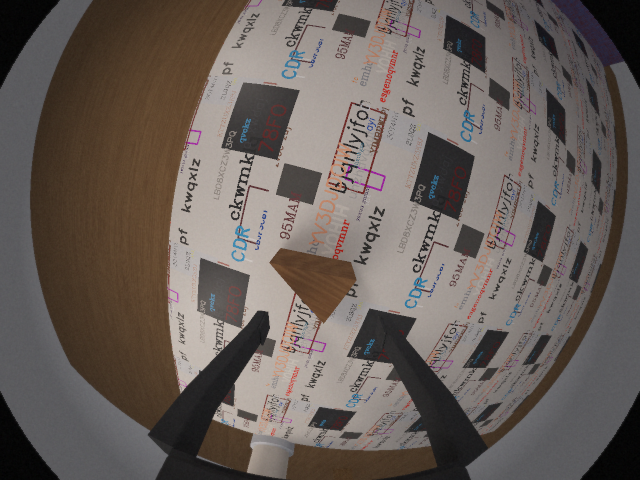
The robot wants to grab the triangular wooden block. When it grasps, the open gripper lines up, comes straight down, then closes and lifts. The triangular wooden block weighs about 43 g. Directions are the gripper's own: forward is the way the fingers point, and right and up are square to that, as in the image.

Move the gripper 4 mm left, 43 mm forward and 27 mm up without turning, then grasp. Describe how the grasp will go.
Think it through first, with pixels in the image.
Open fingertips: (274, 268) and (366, 271)
Their height above the table: 20 mm
Way in: clear.
The fingers overlap it by 25 mm from their tips.
Width at the pads: 62 mm
Once gripped, the pads press on it about 15° from head-on.
Weight: about 43 g
Center of mass: (317, 279), 10 mm horizontally from the middle of where it's gripped
The pads can hold that.
Answer: It's held firmly, and lifts cleanly.
